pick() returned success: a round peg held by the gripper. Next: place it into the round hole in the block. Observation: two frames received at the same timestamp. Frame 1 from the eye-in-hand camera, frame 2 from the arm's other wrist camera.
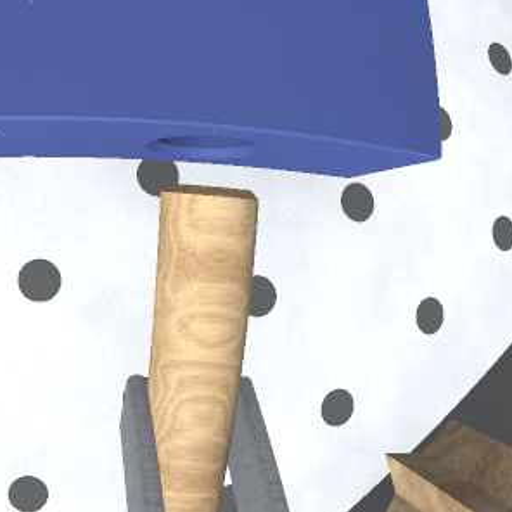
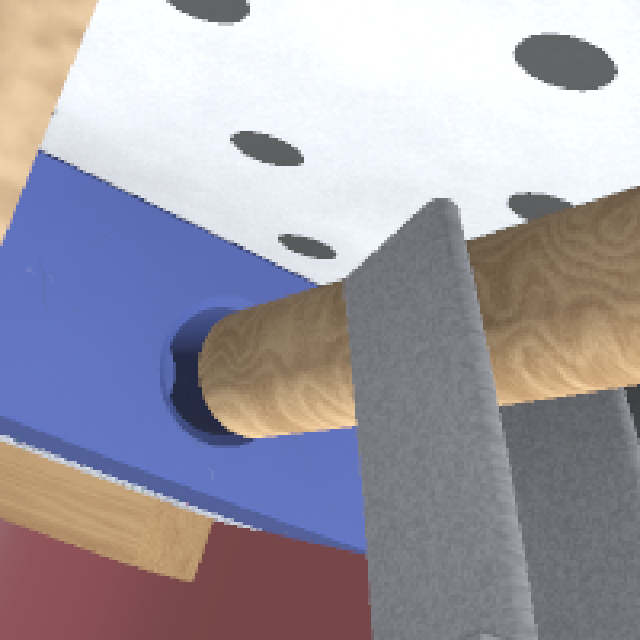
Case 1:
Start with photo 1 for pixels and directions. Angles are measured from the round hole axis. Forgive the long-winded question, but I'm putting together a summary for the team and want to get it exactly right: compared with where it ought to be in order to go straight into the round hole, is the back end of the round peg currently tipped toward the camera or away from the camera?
Away
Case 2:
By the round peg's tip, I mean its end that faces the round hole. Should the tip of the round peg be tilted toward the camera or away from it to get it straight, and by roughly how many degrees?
Away from the camera, 7°
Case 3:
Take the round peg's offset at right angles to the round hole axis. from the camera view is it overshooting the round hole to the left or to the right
to the right
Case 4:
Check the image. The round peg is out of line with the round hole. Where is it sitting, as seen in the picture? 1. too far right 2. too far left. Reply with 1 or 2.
1
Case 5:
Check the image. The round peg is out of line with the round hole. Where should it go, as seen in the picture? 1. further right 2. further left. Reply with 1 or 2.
2
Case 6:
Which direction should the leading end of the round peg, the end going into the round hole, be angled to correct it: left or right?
left
